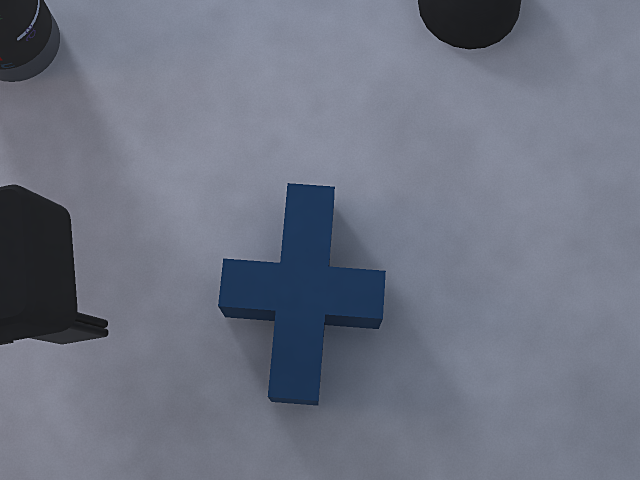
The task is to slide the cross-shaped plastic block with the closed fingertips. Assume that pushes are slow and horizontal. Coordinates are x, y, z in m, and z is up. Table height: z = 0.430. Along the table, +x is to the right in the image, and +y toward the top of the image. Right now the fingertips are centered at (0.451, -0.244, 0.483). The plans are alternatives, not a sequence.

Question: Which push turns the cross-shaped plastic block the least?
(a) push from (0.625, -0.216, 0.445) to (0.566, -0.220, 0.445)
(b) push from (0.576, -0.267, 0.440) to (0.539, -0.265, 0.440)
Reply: (a)

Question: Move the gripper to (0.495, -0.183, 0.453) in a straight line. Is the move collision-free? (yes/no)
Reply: yes

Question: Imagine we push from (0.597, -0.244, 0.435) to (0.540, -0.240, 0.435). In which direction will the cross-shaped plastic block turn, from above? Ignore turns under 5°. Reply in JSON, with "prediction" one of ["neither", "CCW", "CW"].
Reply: {"prediction": "CW"}

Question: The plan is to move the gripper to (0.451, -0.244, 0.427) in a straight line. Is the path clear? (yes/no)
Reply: no

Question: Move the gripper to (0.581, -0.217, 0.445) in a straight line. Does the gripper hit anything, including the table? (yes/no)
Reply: yes

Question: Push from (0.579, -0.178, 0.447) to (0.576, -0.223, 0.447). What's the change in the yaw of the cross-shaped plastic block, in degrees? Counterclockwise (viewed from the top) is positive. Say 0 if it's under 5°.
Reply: -20

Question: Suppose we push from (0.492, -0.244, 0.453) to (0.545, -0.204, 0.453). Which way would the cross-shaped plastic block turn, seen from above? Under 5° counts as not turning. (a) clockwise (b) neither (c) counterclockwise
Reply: a

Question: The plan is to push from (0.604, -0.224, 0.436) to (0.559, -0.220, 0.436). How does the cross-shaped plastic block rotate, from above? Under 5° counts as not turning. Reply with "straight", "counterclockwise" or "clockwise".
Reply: straight

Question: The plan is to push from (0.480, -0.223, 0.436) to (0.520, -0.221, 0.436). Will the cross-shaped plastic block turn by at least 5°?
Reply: No.
